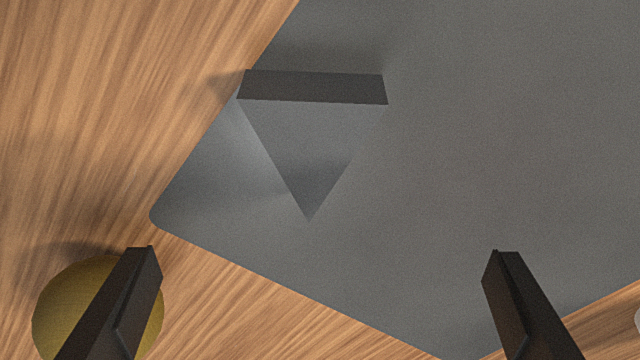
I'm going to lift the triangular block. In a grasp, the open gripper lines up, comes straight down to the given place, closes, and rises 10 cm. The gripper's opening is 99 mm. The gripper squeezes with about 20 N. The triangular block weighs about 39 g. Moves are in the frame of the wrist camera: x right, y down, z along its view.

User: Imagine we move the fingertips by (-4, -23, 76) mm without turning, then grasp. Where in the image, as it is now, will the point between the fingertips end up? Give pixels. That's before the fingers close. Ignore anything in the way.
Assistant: (312, 184)

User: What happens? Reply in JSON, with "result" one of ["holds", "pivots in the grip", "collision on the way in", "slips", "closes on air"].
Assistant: {"result": "holds"}
